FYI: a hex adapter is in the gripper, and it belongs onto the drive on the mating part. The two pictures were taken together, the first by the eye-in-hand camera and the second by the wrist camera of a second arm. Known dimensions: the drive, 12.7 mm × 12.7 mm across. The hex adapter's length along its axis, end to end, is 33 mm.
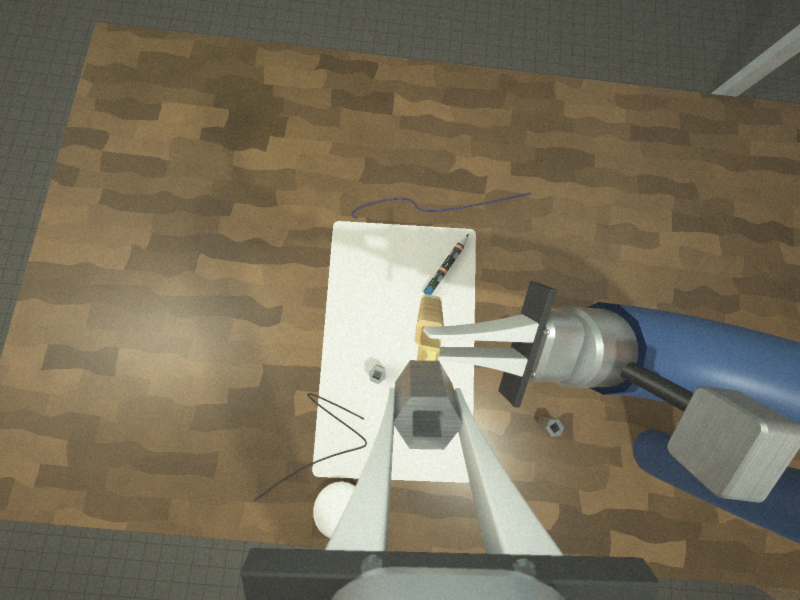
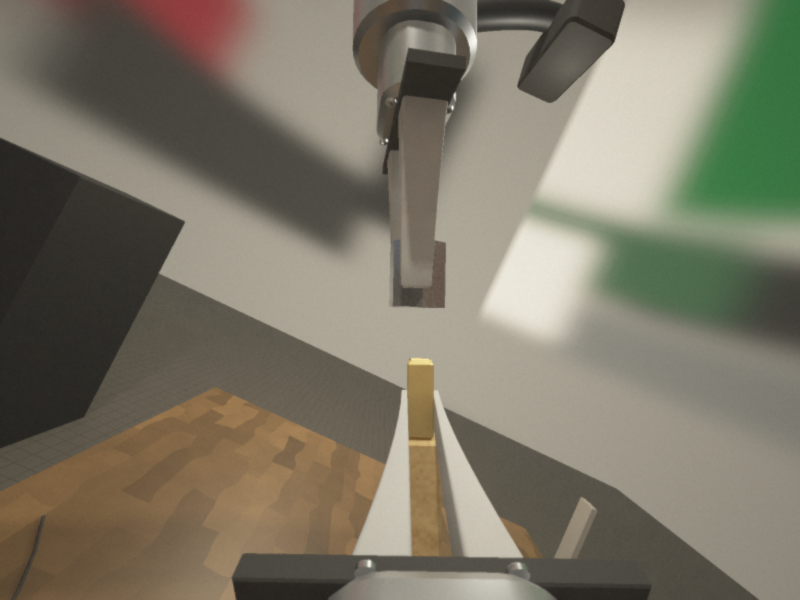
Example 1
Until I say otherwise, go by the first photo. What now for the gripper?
Swing the hex adapter's rear end 5 degrees left, pivoting on its leading end. Roll it 9 degrees clockwise, as seen from its rear end. Shift the hex adapter 1.7 mm right and 1.9 mm to the near side. Then slide it straight on.
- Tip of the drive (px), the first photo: (428, 357)
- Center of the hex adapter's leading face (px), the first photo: (423, 382)
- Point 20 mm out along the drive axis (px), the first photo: (427, 373)
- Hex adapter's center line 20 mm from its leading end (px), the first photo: (426, 405)
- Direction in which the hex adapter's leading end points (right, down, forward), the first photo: [0.02, -0.28, 0.96]
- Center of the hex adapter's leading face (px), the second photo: (416, 307)
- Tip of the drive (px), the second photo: (420, 359)
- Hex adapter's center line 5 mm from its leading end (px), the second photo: (416, 297)
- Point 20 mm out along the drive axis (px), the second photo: (420, 319)
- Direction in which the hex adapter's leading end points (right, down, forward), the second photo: [-0.02, 1.00, -0.03]
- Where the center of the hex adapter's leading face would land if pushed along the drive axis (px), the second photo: (415, 359)
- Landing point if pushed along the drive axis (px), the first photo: (425, 360)
